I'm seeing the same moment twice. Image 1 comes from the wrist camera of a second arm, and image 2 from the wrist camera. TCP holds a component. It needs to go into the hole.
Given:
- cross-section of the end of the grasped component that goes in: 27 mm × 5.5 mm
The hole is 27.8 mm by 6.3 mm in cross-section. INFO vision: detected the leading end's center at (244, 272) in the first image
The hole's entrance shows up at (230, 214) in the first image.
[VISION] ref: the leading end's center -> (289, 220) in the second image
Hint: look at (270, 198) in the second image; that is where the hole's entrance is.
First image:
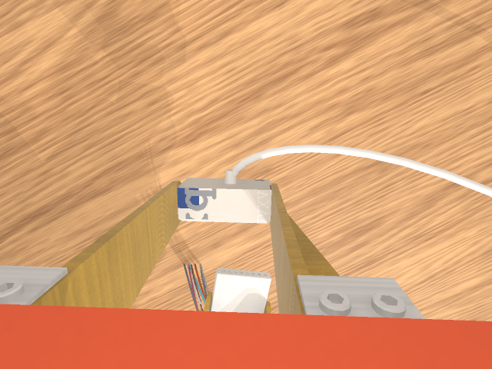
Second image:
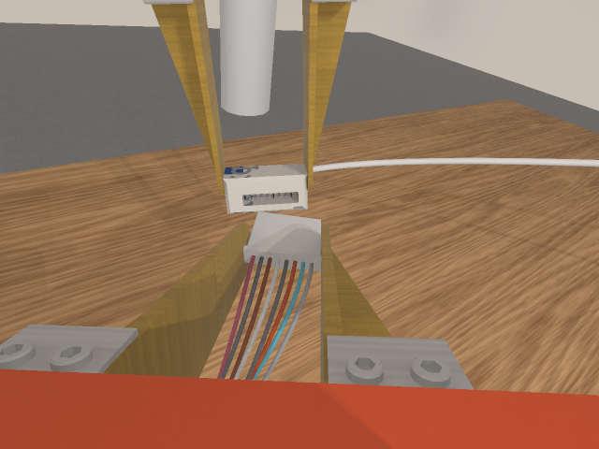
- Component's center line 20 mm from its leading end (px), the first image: (237, 307)
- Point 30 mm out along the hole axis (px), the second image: (272, 231)
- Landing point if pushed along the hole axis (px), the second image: (284, 191)
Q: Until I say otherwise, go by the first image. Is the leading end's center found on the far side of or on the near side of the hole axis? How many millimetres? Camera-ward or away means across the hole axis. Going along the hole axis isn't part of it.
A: Near side, 4 mm
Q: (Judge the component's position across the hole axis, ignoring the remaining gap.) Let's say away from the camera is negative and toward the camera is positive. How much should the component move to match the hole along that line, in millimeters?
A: -4 mm
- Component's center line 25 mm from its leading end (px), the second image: (283, 256)
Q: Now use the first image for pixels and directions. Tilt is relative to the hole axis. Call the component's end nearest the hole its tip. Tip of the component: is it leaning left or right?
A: Right.
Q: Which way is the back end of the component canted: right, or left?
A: It's canted left.
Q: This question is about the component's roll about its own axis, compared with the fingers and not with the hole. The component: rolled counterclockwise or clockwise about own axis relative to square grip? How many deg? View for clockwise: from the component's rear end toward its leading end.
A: Clockwise, 7°
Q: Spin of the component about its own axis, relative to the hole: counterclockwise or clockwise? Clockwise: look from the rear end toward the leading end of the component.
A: Clockwise
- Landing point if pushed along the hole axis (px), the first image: (245, 218)
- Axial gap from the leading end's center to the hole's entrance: 29 mm
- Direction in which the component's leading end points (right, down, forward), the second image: [0.06, -0.52, 0.85]
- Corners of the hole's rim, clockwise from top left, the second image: (242, 194), (298, 191), (298, 202), (243, 206)
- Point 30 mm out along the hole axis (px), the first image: (230, 270)
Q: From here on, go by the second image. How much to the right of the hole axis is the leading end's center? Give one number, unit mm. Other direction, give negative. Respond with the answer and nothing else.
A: 7
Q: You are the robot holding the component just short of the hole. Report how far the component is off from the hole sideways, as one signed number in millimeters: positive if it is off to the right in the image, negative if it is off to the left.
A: +7 mm
